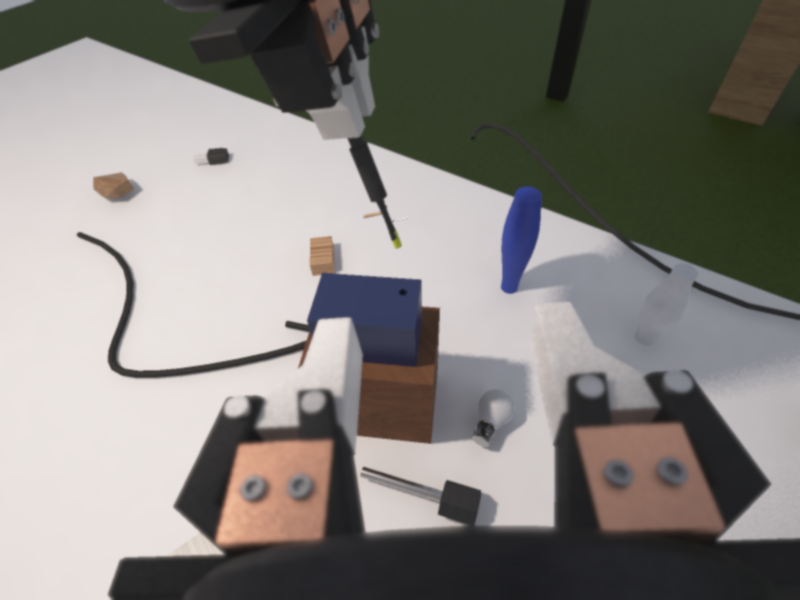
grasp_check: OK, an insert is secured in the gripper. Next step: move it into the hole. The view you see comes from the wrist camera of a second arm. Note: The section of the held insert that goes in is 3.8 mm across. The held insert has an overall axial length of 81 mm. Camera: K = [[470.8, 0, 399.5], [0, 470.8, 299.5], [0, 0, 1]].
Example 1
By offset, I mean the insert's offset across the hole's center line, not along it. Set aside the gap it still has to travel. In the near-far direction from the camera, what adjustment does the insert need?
Move it farther from the camera.
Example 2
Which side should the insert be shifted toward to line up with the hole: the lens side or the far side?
the far side
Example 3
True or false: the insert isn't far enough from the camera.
True
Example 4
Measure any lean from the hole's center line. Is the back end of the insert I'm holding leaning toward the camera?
No.
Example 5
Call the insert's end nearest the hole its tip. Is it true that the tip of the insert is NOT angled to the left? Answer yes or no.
yes
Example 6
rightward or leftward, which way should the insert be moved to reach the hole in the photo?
rightward
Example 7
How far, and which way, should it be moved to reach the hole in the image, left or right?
1 mm right
